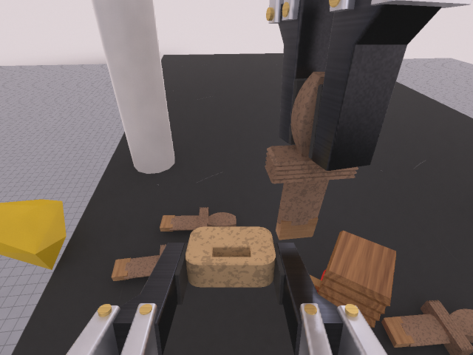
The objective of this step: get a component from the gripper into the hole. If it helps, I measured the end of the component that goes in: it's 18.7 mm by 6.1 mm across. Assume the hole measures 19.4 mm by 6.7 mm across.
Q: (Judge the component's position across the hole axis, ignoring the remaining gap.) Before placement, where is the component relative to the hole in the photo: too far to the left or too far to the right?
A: It's too far to the right.
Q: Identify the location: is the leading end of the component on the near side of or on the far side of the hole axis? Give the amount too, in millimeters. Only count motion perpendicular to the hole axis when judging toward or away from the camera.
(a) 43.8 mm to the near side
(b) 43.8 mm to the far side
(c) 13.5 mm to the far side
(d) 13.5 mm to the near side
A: c
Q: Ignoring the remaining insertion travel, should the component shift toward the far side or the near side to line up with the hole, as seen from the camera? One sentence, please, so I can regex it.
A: It should shift toward the near side.
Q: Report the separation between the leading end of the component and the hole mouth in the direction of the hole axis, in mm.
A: 3.4 mm
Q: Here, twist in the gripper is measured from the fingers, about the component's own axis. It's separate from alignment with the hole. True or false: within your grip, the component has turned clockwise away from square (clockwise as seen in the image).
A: True
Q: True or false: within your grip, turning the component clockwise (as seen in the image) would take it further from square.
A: True
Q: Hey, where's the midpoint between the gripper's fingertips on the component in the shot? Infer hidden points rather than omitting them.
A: (318, 148)
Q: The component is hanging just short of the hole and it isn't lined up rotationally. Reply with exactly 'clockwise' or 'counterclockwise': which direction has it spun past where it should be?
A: counterclockwise
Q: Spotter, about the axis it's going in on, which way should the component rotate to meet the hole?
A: Clockwise
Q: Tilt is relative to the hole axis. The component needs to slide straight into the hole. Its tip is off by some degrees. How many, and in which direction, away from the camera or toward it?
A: 9 degrees, away from the camera.
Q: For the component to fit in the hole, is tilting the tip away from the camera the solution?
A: No
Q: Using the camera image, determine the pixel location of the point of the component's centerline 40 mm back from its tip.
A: (308, 173)
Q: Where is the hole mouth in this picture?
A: (231, 251)
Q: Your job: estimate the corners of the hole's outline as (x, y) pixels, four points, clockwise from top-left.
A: (212, 246), (250, 246), (250, 256), (211, 256)
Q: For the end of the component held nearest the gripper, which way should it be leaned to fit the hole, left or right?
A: left
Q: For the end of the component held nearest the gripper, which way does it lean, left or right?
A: right
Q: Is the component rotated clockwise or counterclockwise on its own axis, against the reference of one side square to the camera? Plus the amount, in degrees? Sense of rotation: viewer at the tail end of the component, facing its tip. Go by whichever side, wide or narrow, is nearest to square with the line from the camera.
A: Counterclockwise, 28°
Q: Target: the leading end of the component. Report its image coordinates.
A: (293, 234)
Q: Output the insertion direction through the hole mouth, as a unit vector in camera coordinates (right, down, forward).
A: [0.00, 0.89, 0.46]
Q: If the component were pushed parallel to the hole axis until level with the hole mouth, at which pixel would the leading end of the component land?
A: (293, 239)
